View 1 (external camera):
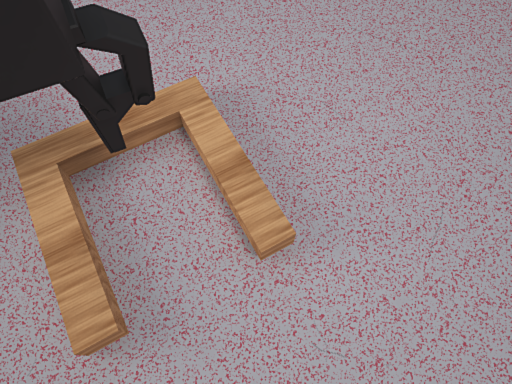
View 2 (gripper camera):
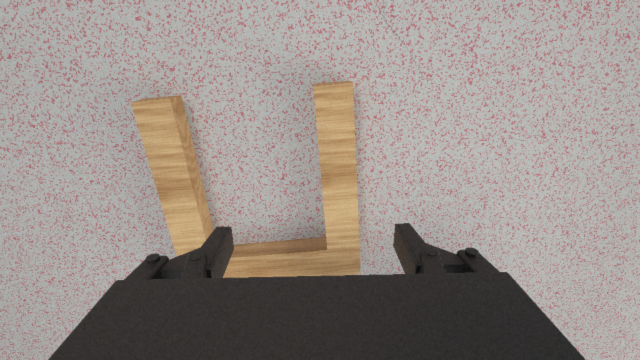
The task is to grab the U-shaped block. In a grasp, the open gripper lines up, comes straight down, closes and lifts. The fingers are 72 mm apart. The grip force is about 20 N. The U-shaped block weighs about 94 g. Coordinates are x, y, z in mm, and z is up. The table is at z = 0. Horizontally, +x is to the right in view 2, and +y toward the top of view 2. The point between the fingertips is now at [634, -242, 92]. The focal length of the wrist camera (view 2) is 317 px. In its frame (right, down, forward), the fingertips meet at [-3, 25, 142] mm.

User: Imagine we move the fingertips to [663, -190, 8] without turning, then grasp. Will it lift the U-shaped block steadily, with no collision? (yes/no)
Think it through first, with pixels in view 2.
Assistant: Open fingertips: [300, 93] and [414, 92]
Their height above the table: 8 mm
Way in: clear.
The fingers overlap it by 10 mm from their tips.
Width at the pads: 23 mm
Once gripped, the pads press on it head-on.
Weight: about 94 g
Center of mass: [264, 209], 95 mm horizontally from the middle of where it's gripped
The pads can hold that.
Answer: yes

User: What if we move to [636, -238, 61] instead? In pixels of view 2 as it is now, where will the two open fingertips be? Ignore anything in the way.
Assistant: [248, 199] and [384, 197]

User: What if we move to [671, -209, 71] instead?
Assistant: [314, 151] and [466, 149]

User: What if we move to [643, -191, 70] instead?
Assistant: [253, 112] and [412, 110]

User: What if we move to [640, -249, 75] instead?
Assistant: [253, 229] and [395, 227]
